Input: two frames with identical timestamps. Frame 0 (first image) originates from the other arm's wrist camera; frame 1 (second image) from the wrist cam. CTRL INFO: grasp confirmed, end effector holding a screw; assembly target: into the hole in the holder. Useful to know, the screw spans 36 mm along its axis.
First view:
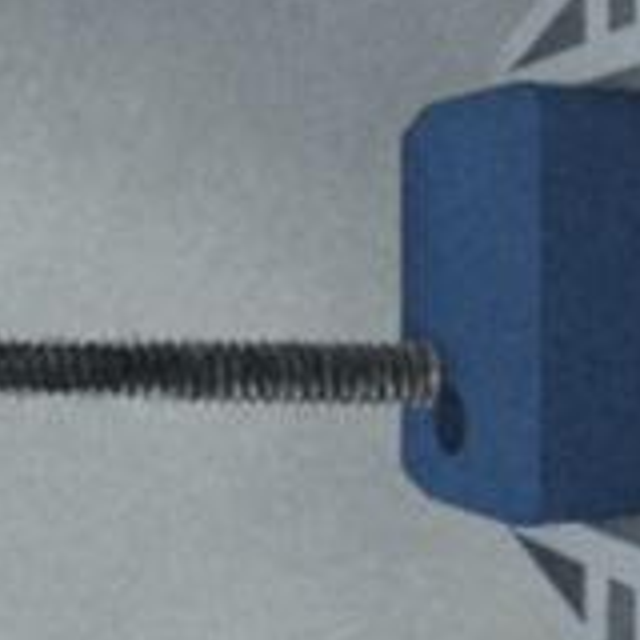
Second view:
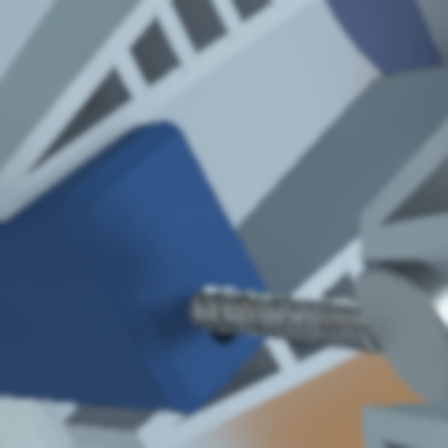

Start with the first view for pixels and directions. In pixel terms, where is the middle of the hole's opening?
(449, 420)

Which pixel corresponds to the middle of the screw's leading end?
(432, 374)

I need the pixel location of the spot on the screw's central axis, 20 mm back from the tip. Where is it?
(91, 368)

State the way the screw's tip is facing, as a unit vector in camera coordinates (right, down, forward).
[0.93, 0.03, 0.37]

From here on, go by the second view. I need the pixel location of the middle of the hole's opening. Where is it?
(223, 322)

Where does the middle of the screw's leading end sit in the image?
(206, 308)

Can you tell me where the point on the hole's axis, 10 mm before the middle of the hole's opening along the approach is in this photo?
(295, 322)

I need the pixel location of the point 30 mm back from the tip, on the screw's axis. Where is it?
(412, 333)

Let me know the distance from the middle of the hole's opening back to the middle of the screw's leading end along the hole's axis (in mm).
0 mm

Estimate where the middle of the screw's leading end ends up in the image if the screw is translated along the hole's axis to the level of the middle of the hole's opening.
(203, 308)

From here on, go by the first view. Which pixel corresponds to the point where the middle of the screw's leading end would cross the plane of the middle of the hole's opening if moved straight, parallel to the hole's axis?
(439, 374)

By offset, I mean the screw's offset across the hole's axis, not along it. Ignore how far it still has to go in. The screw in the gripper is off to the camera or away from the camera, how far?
Away from the camera, 1 mm.

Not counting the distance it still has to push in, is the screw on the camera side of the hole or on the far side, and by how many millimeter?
On the far side, 1 mm.

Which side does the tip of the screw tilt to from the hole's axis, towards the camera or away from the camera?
towards

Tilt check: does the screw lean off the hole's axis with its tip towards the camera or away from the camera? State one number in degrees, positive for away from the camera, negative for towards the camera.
-9

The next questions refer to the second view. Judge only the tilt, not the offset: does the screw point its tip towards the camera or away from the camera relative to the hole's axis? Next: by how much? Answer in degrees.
away, 8°

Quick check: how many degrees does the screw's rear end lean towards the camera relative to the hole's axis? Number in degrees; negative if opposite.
8

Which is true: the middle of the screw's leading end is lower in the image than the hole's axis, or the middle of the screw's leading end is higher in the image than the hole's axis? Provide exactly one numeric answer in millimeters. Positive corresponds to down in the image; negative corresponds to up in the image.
-1

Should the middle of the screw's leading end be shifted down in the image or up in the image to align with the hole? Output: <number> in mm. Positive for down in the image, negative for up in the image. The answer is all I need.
1
